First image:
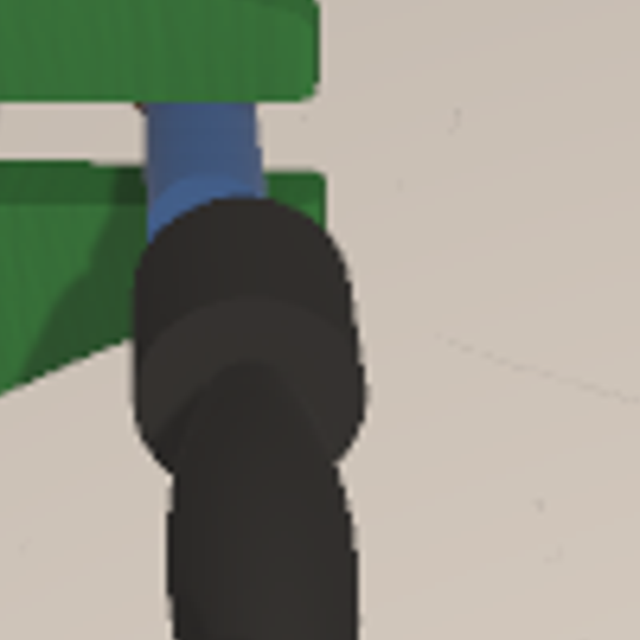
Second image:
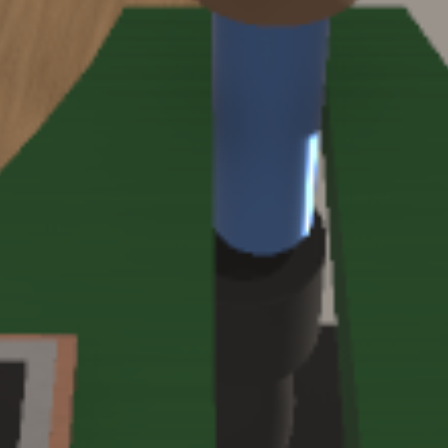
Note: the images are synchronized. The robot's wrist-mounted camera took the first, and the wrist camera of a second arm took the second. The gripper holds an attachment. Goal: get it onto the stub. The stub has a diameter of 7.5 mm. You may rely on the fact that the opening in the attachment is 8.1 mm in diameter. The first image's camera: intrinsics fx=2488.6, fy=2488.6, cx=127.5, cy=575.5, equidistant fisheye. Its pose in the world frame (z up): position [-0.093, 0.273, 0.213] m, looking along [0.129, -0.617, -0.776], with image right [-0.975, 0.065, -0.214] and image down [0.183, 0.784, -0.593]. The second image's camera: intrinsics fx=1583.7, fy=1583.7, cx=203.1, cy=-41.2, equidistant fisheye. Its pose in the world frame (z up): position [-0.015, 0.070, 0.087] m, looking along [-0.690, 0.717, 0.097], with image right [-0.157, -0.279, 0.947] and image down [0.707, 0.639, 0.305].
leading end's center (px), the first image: (241, 291)
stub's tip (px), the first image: (208, 229)
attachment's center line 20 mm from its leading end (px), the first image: (255, 473)
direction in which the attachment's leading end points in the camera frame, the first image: [0.00, -0.57, 0.82]
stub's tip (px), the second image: (261, 212)
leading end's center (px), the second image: (243, 237)
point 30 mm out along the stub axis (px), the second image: (251, 404)
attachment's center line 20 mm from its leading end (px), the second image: (242, 365)
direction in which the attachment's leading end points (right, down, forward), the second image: [-0.02, -0.70, -0.71]
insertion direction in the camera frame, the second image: [0.00, -0.70, -0.72]
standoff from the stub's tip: 5.8 mm
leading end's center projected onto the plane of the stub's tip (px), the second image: (245, 193)
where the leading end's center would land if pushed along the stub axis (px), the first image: (237, 245)
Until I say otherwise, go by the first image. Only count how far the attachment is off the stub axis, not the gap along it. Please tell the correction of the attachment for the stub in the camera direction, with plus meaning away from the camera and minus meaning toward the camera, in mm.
-1.2 mm
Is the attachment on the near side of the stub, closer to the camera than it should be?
No
